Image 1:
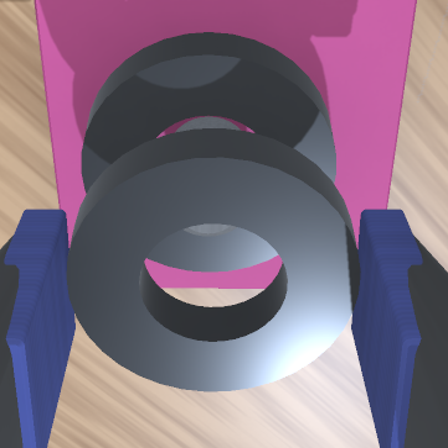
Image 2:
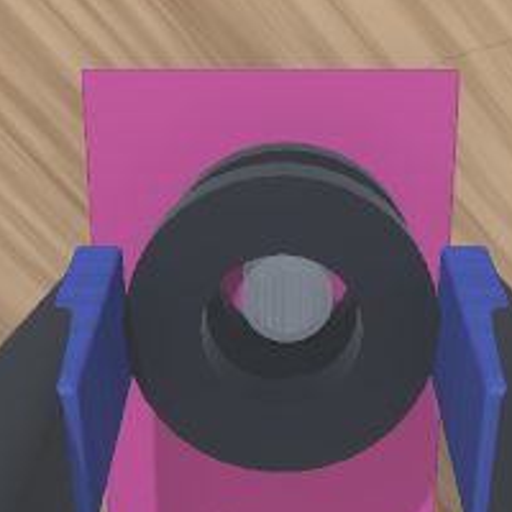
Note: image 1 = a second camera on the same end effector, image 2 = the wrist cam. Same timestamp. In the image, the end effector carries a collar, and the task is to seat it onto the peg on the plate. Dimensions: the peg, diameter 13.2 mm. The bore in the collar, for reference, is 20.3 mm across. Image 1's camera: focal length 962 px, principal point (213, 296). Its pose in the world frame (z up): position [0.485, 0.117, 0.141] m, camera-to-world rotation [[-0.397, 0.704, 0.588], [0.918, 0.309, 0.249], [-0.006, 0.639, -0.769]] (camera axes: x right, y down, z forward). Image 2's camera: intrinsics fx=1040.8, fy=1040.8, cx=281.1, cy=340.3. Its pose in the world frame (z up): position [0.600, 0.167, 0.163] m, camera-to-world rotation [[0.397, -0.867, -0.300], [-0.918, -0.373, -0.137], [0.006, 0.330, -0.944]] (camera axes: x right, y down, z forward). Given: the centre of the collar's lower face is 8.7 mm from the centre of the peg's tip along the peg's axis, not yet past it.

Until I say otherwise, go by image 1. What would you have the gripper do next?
It's lined up and straight, so guide it straight on.
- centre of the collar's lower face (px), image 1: (213, 251)
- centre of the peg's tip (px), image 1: (208, 208)
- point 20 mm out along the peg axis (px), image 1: (206, 293)
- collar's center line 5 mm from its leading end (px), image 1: (213, 272)
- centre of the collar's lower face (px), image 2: (281, 311)
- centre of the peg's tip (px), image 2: (287, 302)
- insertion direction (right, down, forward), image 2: [-0.01, -0.33, 0.94]
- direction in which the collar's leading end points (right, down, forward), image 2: [0.00, -0.36, 0.93]
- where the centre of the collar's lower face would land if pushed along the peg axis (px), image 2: (281, 292)
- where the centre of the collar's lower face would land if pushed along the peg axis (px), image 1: (213, 217)
